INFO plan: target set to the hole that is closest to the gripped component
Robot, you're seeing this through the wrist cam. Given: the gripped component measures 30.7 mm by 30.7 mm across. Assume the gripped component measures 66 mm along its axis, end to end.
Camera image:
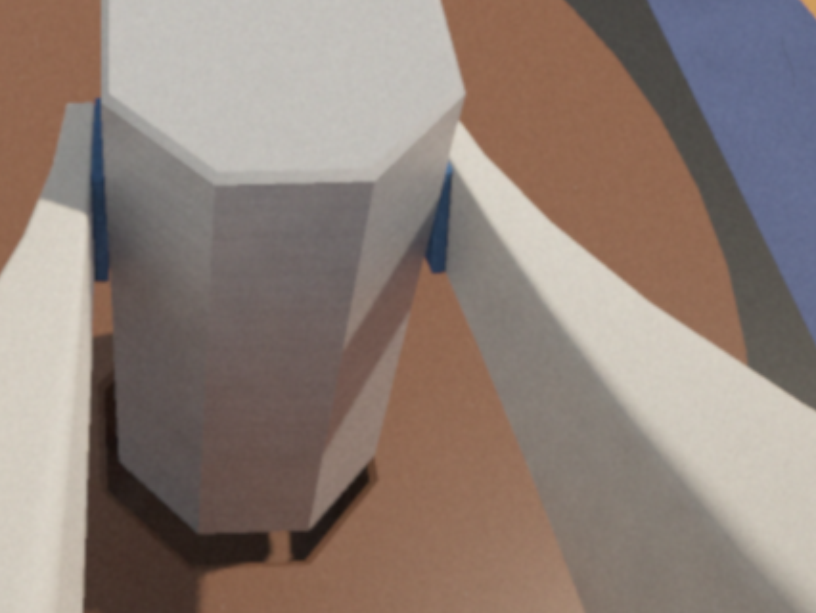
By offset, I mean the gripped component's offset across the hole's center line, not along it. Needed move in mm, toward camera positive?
1.6 mm
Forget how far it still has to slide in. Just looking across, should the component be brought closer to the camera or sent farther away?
closer
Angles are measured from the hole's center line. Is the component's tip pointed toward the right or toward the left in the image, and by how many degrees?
Toward the right, 3°
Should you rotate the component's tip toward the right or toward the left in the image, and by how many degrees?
Toward the left, 3°
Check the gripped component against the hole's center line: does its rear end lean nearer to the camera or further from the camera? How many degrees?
1° nearer
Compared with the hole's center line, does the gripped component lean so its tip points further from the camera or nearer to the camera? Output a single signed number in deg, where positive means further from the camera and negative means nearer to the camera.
1
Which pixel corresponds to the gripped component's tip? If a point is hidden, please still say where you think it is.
(243, 412)
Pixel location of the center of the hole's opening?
(234, 431)
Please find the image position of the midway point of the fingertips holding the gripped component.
(251, 141)
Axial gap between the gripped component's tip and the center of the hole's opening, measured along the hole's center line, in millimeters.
2.2 mm
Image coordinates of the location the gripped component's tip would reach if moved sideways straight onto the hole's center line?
(236, 422)
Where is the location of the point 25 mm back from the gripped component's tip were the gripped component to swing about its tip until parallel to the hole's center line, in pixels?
(264, 298)
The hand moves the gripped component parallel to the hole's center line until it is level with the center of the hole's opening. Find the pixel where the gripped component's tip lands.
(241, 420)
